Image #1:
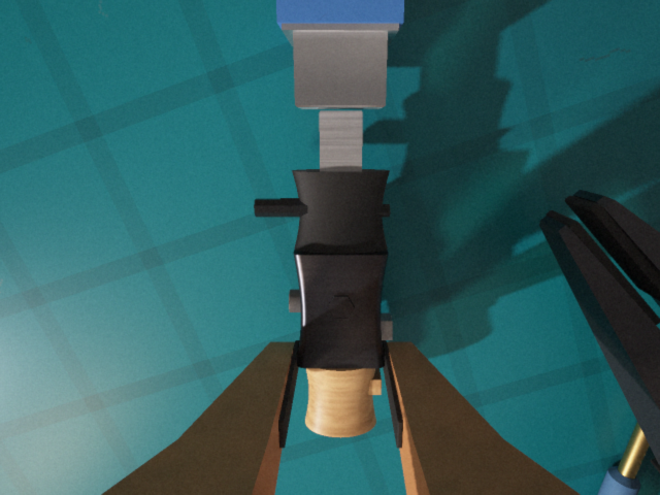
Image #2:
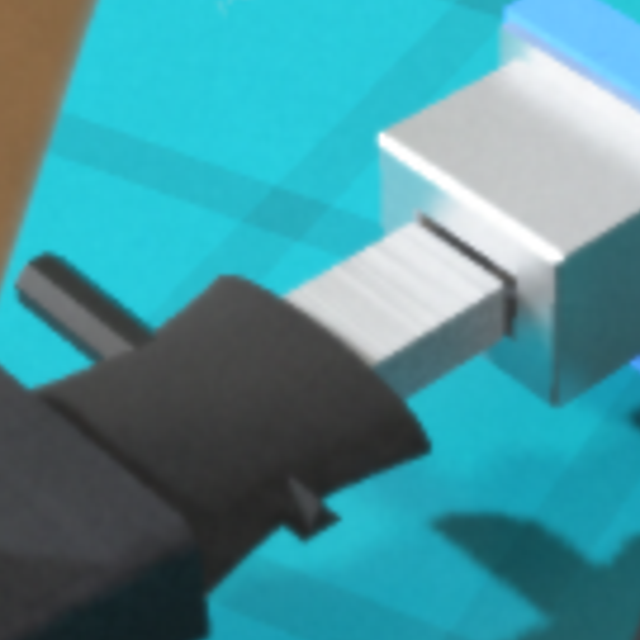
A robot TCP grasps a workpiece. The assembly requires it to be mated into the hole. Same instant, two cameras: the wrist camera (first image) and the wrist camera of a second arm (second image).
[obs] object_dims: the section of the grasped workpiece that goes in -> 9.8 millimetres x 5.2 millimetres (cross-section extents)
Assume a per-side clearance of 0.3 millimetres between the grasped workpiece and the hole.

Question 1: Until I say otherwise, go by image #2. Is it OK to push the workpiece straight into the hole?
Yes. It's lined up and straight, so guide it straight in.
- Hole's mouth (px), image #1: (340, 108)
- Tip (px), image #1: (340, 111)
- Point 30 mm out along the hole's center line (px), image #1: (340, 235)
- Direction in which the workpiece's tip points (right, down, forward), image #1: [0.00, -0.96, -0.28]
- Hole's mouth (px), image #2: (465, 274)
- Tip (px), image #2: (460, 278)
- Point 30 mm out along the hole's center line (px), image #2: (138, 470)
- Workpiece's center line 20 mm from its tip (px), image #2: (248, 406)
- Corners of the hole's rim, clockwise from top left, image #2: (417, 211), (513, 278), (512, 337), (419, 271)
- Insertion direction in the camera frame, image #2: [0.69, -0.49, 0.54]
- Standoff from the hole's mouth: 0.001 m
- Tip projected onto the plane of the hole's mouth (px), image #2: (466, 275)
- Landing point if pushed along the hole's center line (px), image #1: (340, 108)
